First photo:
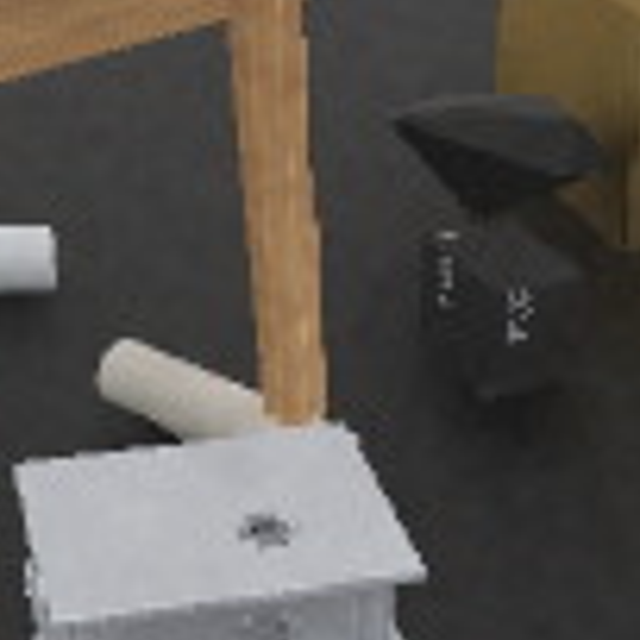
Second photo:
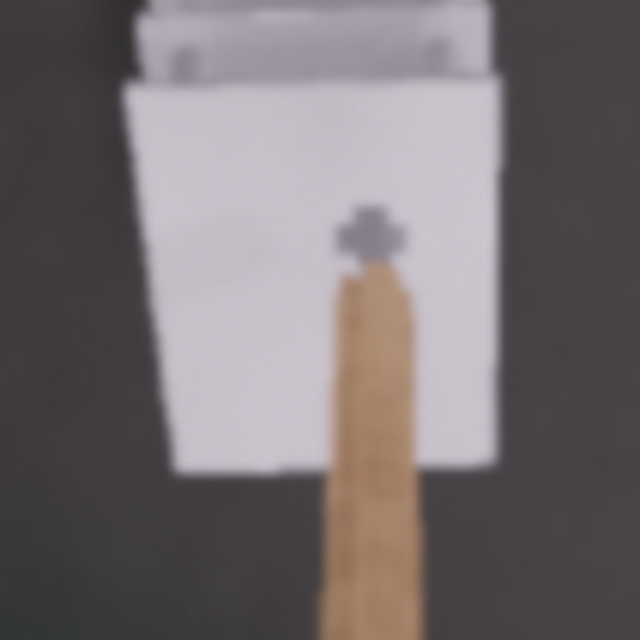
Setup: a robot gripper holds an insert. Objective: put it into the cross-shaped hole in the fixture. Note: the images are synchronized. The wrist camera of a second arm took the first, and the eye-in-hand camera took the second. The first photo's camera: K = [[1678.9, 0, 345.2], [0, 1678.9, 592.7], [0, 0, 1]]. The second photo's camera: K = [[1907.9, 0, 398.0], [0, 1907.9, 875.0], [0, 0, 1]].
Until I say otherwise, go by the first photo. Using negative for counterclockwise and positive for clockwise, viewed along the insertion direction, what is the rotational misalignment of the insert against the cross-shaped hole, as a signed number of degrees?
+18°
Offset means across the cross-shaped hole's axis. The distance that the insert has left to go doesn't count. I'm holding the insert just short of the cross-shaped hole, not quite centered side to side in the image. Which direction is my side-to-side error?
Rightward.
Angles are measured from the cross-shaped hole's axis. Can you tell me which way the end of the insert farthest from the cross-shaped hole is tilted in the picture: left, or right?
Left
